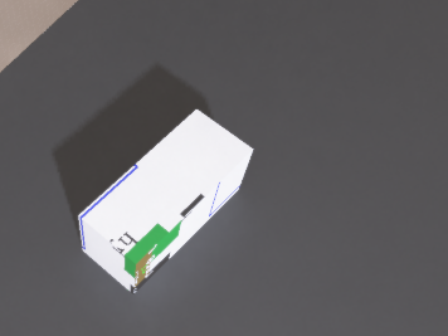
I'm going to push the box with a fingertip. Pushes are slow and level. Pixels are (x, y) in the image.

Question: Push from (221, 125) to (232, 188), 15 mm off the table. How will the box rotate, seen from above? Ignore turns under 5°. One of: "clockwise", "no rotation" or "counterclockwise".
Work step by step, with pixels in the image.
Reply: In the image, it goes mostly down.
The center of mass is at (165, 201). Projected to the push's height, it's at (164, 206).
The push's line passes right of the center of mass.
Pushing down, right of the center of mass, turns it clockwise.
Answer: clockwise
